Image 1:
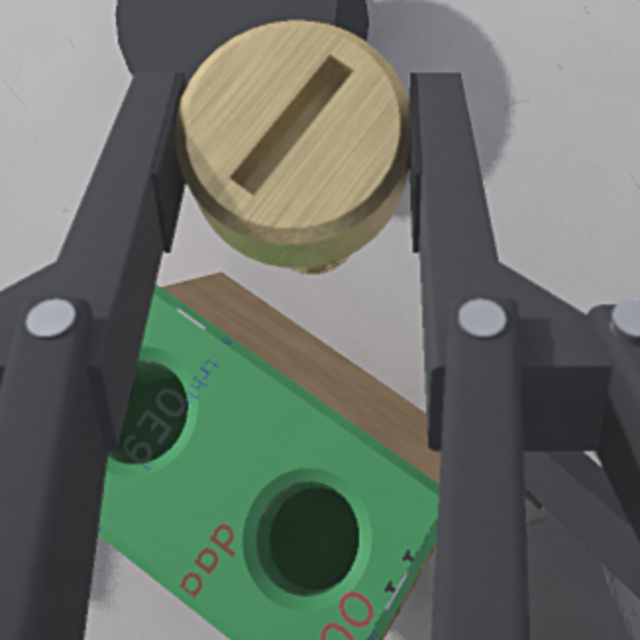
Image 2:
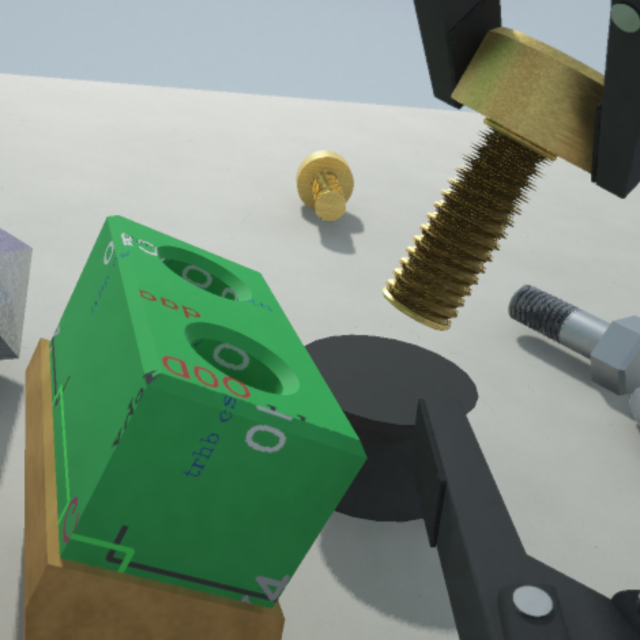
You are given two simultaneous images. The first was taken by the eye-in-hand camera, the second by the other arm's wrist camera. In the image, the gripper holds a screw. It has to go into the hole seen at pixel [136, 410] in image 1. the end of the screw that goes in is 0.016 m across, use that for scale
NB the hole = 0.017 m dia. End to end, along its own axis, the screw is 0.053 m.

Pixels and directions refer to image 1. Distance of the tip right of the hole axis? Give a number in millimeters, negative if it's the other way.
30

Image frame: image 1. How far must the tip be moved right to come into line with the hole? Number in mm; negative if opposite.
-30

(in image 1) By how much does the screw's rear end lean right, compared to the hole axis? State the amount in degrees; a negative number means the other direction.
0

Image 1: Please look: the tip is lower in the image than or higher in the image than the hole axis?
Higher

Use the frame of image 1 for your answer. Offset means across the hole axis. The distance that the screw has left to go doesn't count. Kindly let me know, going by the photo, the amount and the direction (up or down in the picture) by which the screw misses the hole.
Up, 28 mm

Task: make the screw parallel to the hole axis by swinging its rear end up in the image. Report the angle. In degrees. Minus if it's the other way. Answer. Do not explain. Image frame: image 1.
0

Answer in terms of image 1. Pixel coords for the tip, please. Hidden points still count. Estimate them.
(314, 230)

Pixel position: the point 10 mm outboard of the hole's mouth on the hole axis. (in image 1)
(123, 403)

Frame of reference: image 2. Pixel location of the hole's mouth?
(204, 272)

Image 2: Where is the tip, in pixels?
(414, 310)

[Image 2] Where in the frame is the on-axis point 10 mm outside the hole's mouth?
(227, 228)

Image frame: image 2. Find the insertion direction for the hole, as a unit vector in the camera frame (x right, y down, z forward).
[-0.45, 0.83, 0.33]

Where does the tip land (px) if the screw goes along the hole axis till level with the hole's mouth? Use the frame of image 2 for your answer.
(384, 359)

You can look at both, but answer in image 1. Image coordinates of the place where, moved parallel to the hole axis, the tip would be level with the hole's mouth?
(317, 247)

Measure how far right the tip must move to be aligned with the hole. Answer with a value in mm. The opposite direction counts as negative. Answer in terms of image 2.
-40

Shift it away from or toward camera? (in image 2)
Toward
